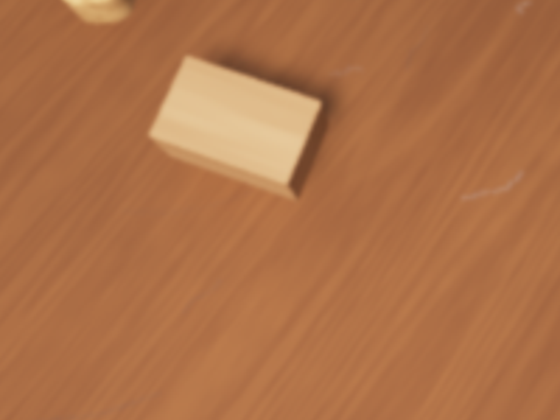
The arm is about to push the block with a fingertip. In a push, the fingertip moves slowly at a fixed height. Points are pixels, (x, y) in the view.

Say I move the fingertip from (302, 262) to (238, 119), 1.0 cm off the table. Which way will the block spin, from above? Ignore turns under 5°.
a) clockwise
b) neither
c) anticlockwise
c
